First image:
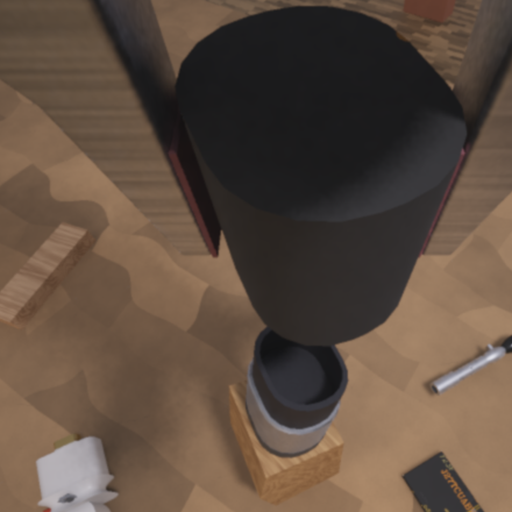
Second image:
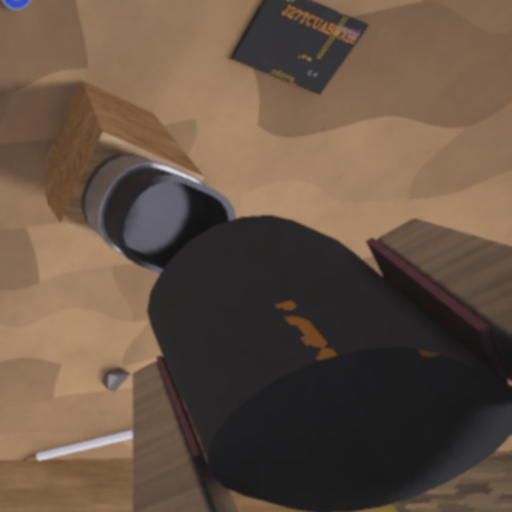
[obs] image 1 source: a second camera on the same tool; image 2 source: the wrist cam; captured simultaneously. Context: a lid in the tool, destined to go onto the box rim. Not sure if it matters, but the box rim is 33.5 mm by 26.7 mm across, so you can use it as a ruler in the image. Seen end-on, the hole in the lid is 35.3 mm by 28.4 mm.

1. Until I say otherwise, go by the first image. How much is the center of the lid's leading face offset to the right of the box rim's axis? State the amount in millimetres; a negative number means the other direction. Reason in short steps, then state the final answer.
Leading end at x=316, y=260, box rim at x=301, y=361
Gap along the axis ≈ 45.4 mm
Pushed straight on, it lands at x=290, y=363
Its miss has a component of 9.8 px to the left
Scale that way ≈ 3.16 px/mm
Offset = 9.8 / 3.16 = 3.1 mm
Answer: -3.1
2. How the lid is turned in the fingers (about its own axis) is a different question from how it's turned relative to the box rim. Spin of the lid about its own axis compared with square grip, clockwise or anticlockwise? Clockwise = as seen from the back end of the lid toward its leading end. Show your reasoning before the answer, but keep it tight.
Across its leading end, its midline runs from x=244, y=288 to x=384, y=234
Square in the fingers, that would run from x=239, y=260 to x=393, y=260
So it's rolled about 25° anticlockwise
Answer: Anticlockwise
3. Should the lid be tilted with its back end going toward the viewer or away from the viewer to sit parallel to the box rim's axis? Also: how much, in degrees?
Away, 12°
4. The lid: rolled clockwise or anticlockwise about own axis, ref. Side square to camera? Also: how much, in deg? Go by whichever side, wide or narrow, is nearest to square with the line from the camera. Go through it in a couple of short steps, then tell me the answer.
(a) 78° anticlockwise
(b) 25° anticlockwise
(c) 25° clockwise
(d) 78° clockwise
Across its leading end, its midline runs from x=244, y=288 to x=384, y=234
Square to the camera, that would run from x=239, y=260 to x=393, y=260
So it's rolled about 25° anticlockwise
Answer: b
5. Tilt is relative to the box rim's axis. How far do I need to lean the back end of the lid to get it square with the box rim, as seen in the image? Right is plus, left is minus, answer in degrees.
8°
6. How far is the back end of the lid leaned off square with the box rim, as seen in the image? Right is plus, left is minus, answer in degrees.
-8°
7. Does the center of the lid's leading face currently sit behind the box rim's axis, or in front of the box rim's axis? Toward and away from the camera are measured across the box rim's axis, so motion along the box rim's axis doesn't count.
In front
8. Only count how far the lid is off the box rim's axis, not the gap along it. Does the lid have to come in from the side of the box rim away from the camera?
No
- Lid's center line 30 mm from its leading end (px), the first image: x=316, y=131
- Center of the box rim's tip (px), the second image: x=176, y=229
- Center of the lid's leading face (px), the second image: x=249, y=298
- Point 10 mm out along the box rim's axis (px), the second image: x=190, y=238
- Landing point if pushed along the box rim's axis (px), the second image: x=168, y=240
